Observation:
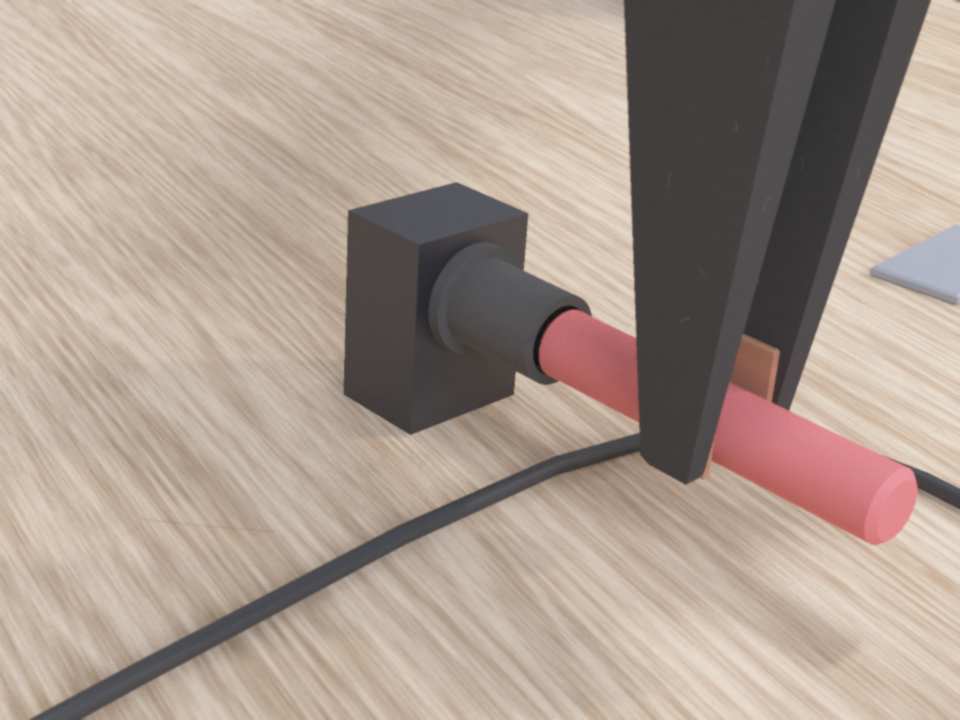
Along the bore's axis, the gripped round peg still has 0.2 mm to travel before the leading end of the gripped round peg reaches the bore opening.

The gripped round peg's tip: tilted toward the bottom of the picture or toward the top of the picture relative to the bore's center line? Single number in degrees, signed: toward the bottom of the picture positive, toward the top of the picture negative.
-0.1
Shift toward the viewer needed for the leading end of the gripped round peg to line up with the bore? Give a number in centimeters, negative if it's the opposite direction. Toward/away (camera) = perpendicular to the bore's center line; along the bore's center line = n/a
0.0
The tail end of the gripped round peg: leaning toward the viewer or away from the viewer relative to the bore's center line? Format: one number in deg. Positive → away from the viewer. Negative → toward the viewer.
-0.2
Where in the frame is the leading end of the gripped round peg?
(559, 341)
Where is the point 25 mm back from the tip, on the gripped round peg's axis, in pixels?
(672, 397)
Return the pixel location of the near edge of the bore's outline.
(538, 330)
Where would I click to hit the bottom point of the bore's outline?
(542, 373)
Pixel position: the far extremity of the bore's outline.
(579, 350)
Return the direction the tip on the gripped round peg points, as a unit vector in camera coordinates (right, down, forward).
[-0.68, -0.36, 0.64]
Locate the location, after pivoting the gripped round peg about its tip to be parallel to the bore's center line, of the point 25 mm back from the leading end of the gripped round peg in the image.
(672, 397)
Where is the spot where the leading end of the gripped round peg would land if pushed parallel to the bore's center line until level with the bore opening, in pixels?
(558, 340)
